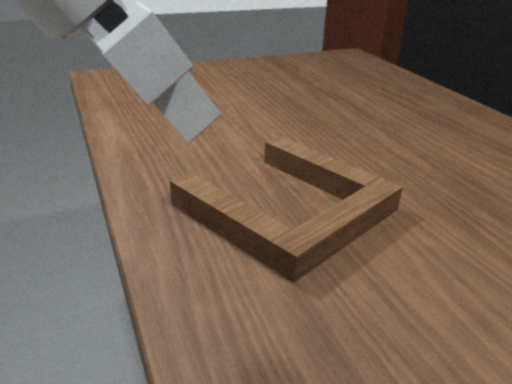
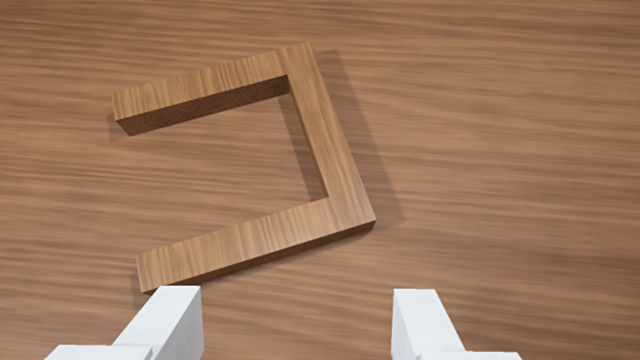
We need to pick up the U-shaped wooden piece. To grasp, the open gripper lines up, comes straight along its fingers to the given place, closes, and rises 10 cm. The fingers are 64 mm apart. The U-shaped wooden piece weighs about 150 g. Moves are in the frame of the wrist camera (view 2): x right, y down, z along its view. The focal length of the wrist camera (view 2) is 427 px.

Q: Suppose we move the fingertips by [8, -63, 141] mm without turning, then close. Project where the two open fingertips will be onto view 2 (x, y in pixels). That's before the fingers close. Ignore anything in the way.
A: [273, 155] and [368, 156]

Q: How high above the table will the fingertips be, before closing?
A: 30 mm

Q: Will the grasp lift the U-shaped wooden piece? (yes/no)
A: no
